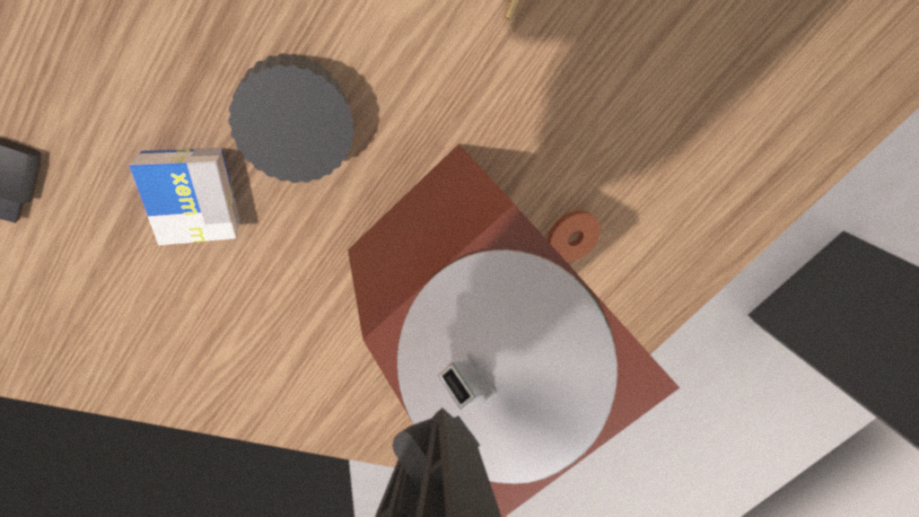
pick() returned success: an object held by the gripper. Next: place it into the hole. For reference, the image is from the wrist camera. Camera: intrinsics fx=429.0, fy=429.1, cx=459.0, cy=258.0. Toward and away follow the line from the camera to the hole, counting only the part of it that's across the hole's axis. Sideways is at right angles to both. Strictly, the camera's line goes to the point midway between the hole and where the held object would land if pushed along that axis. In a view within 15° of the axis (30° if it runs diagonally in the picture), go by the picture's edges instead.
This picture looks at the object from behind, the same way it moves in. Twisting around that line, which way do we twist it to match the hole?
Clockwise.

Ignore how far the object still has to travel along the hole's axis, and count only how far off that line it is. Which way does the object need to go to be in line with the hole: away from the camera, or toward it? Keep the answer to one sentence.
It needs to go away from the camera.

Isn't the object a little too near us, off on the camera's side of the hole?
Yes

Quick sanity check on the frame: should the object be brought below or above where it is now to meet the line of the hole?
Above

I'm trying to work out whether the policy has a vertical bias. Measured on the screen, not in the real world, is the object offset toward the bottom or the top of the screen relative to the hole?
Bottom
